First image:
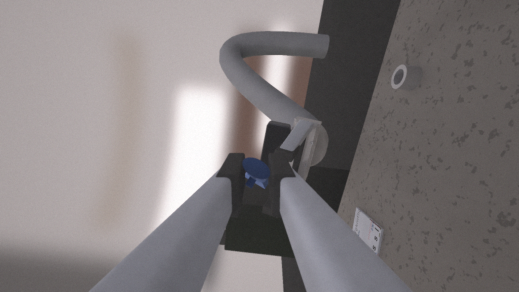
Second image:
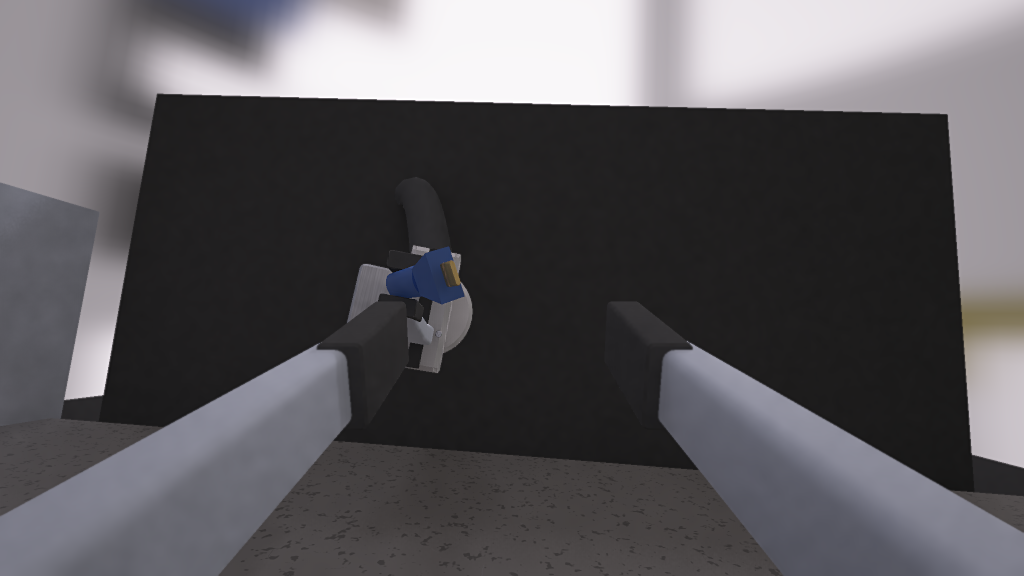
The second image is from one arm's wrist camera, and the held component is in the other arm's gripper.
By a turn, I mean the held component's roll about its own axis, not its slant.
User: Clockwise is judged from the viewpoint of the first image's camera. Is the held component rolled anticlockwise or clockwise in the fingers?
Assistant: Clockwise
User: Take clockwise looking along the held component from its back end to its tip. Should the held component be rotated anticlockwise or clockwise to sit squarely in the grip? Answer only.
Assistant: Anticlockwise
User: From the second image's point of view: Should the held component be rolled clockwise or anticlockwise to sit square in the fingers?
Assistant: Clockwise
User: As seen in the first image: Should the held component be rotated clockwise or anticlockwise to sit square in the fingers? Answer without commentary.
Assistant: Anticlockwise
